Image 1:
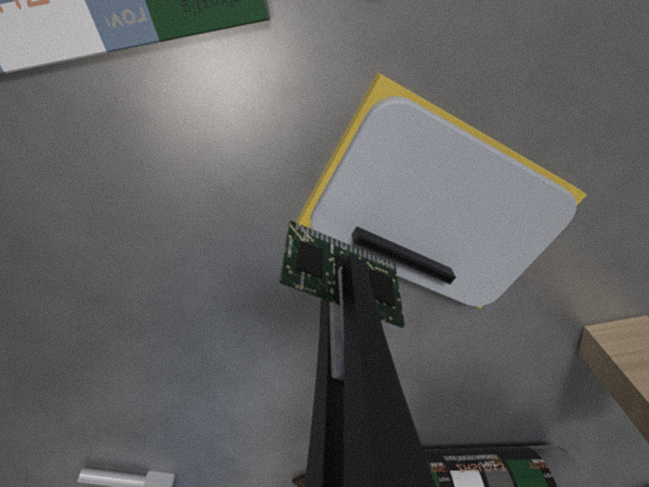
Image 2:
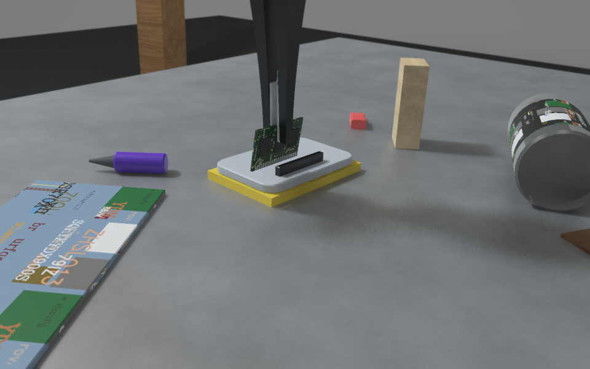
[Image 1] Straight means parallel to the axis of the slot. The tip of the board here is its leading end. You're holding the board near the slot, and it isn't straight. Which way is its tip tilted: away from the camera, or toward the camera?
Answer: toward
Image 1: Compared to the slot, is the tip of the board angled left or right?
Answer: Right.
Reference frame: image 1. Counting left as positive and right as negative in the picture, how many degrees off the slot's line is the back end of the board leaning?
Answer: 6.4°
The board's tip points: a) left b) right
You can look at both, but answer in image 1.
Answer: b
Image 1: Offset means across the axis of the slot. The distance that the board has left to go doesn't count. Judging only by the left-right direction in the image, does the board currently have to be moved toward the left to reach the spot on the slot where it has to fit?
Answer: No
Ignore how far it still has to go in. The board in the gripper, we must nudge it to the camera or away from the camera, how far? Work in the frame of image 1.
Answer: Away from the camera, 19 mm.
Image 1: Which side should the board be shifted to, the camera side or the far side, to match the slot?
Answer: The far side, 19 mm.
